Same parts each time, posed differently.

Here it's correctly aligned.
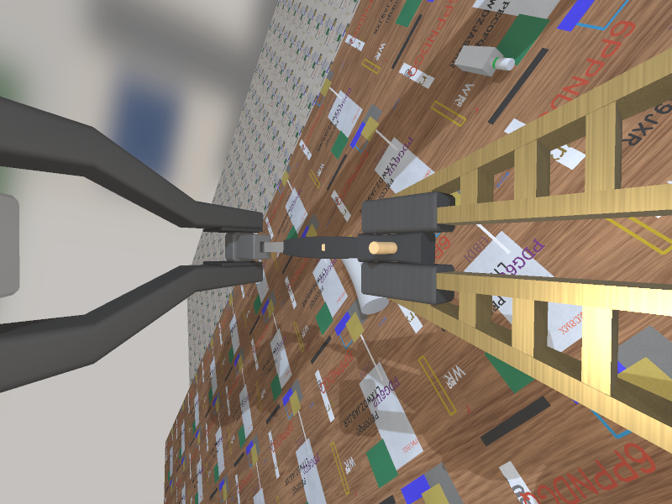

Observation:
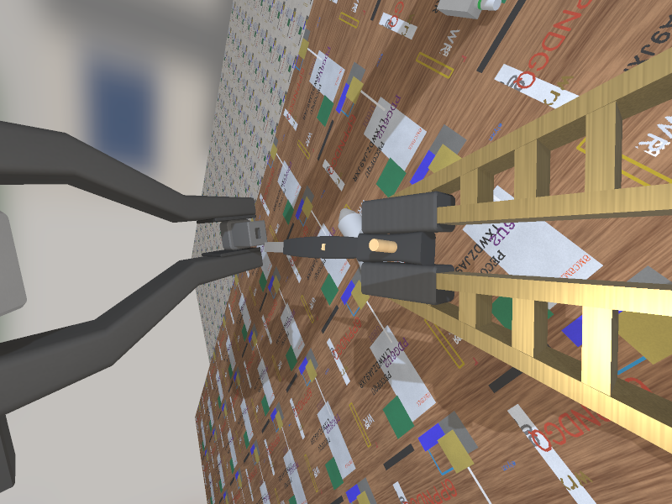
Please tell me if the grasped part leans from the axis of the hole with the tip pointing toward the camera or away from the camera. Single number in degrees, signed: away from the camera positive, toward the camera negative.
0.0

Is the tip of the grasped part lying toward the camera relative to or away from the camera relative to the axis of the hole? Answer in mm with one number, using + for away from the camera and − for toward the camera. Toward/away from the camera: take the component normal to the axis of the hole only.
1.1

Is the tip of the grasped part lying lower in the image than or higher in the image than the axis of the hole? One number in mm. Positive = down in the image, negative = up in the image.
5.7

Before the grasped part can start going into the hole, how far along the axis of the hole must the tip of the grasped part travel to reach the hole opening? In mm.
4.0 mm

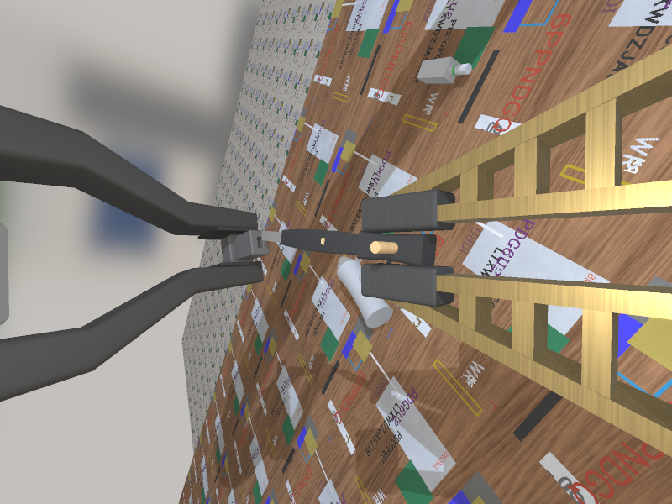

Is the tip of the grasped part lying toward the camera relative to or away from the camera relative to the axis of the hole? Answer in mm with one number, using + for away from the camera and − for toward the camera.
0.8

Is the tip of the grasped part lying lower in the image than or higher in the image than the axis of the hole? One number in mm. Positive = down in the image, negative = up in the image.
-2.0

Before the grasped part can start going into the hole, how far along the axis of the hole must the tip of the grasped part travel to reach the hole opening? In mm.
2.9 mm

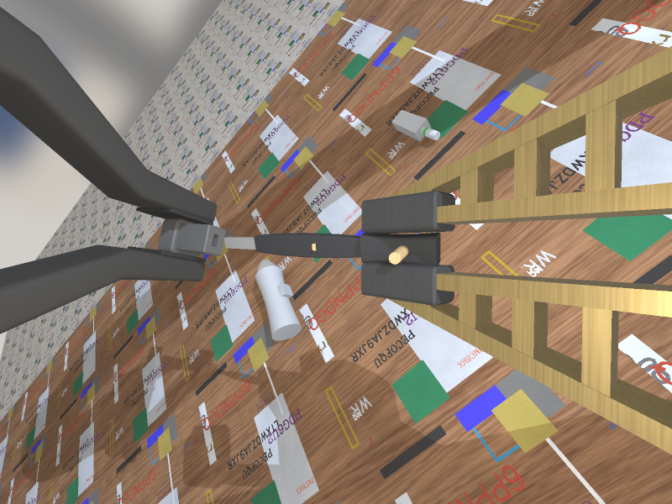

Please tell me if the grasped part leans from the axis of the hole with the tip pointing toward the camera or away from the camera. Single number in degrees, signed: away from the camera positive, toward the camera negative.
-0.4

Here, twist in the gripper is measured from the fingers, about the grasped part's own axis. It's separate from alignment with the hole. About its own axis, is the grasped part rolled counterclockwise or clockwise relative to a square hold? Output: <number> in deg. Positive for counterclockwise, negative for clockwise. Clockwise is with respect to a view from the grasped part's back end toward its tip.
13.9

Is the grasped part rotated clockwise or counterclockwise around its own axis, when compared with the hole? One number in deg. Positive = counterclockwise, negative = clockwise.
24.4

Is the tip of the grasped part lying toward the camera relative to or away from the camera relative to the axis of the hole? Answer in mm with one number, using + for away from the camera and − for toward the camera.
1.4

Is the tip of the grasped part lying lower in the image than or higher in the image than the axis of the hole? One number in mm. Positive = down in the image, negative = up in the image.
0.3

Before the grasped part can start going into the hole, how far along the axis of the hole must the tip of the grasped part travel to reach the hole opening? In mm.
3.9 mm

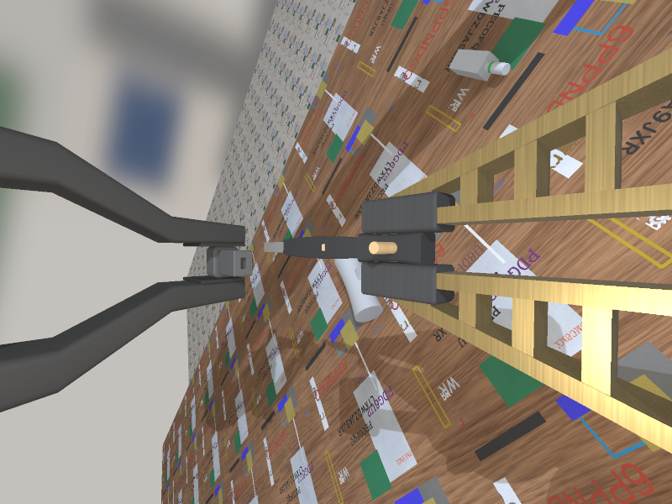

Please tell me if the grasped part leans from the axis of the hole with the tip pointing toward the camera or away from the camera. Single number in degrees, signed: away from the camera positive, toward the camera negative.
0.0

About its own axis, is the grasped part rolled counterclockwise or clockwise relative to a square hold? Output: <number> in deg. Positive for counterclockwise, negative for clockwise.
0.0

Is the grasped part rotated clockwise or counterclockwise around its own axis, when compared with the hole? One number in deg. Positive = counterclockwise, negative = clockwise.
0.0

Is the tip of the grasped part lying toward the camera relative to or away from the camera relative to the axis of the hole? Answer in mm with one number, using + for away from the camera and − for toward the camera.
7.9

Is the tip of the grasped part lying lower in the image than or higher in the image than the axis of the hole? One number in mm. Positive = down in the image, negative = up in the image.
-6.9

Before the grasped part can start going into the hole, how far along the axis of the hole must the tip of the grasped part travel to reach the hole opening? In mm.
3.0 mm

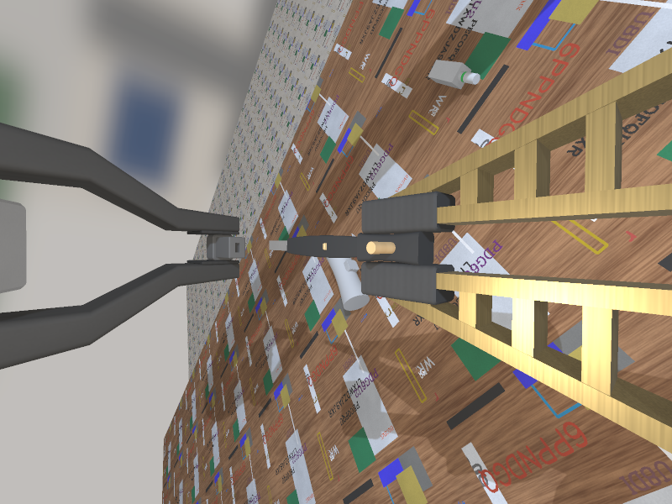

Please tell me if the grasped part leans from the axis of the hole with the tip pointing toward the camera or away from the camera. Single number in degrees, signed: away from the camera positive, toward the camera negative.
2.4

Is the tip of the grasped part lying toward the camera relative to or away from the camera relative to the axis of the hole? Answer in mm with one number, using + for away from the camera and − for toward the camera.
1.0

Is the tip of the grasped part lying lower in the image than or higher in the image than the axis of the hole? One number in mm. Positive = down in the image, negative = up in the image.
-1.1

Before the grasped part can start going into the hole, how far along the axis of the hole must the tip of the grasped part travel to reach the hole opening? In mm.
27.9 mm

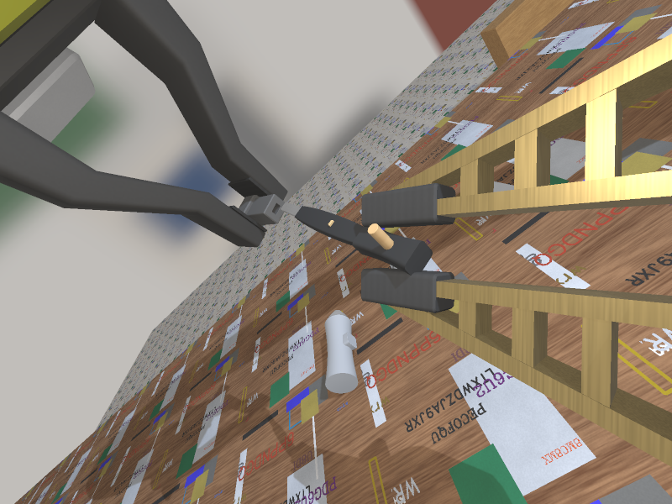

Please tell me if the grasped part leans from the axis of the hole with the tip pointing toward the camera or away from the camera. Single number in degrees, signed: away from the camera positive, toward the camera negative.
11.0

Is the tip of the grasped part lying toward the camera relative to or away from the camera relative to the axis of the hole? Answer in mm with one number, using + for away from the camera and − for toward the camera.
1.9

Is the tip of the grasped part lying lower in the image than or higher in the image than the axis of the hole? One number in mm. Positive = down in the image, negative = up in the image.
-0.3

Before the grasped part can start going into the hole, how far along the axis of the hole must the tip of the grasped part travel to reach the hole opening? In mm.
3.3 mm

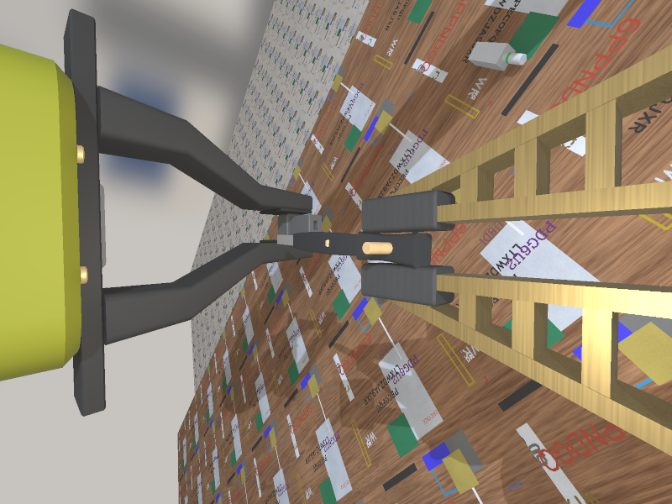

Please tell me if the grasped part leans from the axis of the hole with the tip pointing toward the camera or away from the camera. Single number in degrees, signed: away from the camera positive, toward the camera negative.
6.4

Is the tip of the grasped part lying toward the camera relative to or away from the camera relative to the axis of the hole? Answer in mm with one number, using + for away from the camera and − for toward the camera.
-22.1

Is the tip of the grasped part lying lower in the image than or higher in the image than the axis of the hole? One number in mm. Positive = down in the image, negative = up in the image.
5.2

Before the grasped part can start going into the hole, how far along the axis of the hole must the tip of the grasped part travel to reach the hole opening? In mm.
2.2 mm
